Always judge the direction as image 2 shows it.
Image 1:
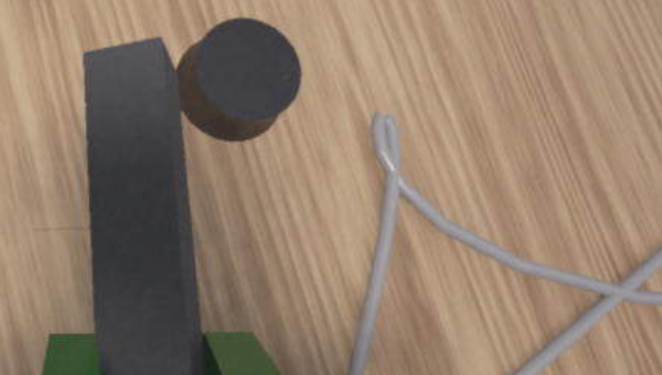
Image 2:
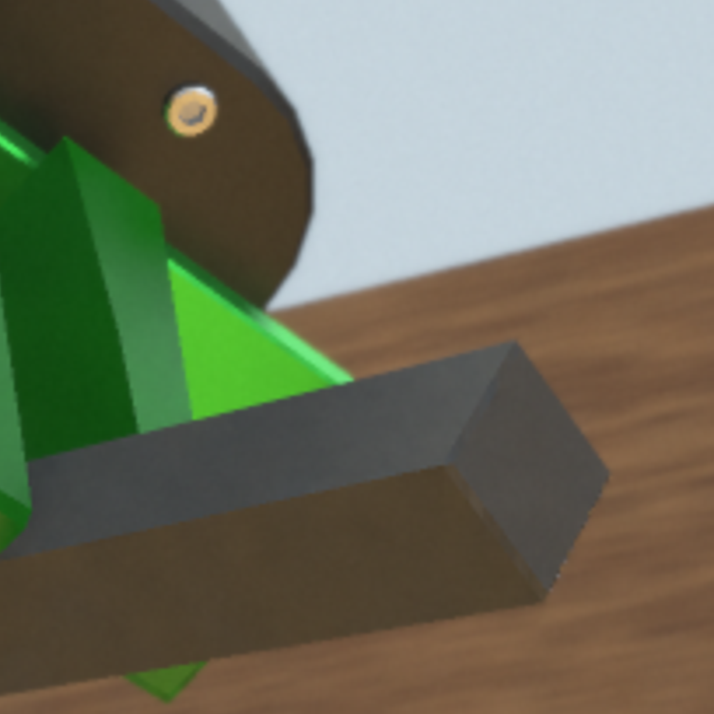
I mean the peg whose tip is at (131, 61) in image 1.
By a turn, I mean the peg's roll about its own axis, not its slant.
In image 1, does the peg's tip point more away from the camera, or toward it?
Away
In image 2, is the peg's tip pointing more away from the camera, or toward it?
Toward
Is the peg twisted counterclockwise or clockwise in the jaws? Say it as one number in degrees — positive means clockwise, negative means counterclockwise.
18
